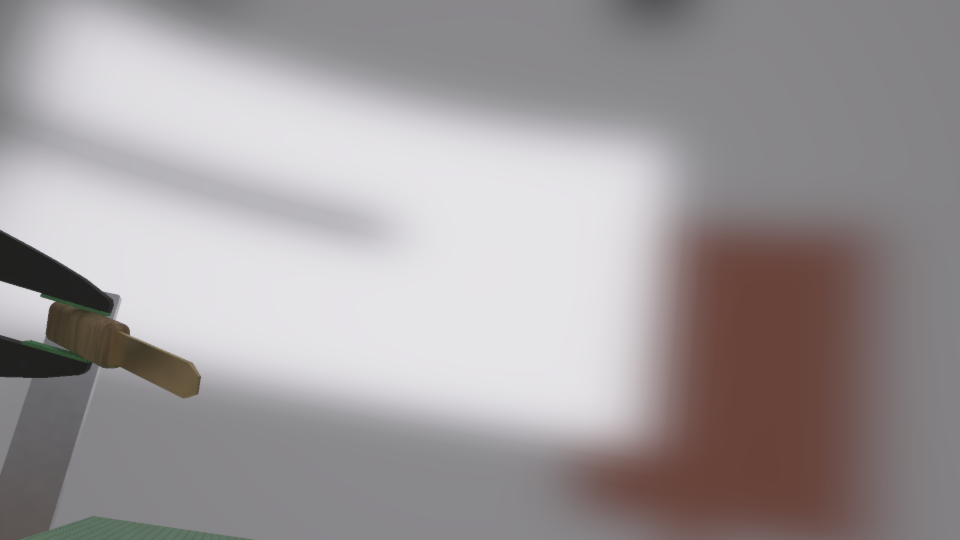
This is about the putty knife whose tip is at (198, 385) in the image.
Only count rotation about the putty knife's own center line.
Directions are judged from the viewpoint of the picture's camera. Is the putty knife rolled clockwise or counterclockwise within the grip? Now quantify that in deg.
12.6° counterclockwise

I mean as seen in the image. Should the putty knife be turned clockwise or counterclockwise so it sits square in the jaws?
Clockwise
